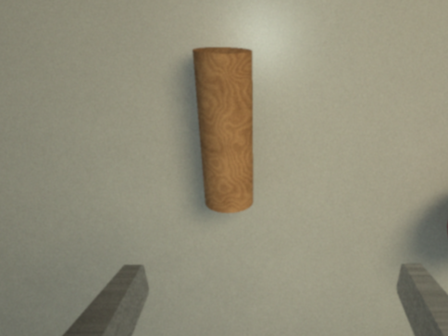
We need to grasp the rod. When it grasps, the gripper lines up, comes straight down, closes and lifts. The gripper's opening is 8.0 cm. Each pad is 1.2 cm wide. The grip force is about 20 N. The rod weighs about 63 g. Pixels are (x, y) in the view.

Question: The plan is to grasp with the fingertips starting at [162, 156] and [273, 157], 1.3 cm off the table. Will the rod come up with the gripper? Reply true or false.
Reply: true
